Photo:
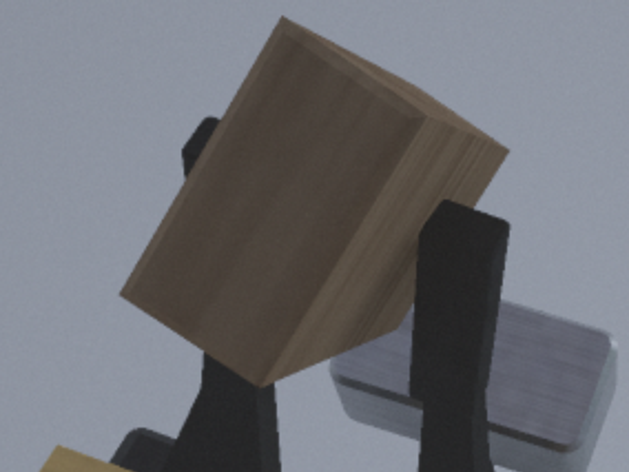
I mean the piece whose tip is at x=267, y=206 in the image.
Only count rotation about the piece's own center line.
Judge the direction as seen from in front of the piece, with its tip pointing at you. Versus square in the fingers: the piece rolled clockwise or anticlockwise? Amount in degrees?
Clockwise, 15°
